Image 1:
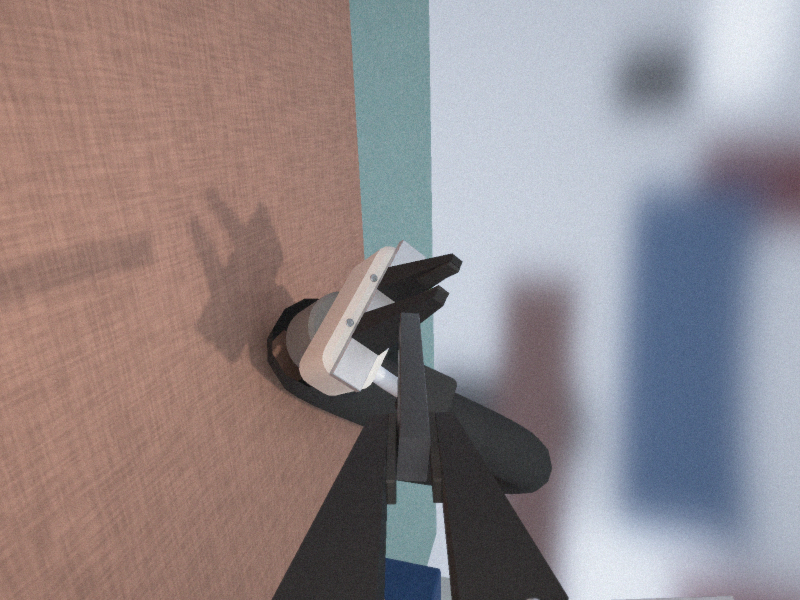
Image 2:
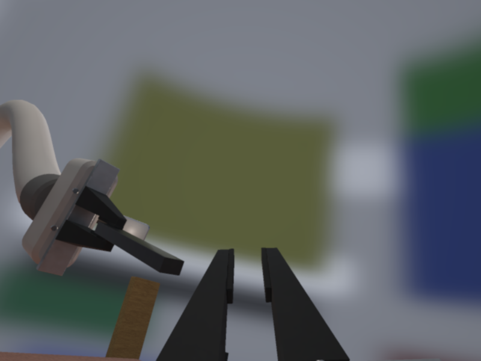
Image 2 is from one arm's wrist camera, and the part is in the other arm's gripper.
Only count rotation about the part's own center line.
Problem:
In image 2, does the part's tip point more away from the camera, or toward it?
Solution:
Toward
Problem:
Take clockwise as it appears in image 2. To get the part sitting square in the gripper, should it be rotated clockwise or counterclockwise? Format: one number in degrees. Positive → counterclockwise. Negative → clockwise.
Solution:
-6.1
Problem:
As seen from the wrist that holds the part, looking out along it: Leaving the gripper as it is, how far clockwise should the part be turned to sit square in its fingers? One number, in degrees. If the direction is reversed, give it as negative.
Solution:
-6.1
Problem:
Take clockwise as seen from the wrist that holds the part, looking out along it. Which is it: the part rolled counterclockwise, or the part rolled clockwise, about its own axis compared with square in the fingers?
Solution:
Clockwise
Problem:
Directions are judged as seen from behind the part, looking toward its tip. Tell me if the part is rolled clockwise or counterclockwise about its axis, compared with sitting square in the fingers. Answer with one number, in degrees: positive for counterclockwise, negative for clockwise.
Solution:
-6.1
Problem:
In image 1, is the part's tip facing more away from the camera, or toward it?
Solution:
Away
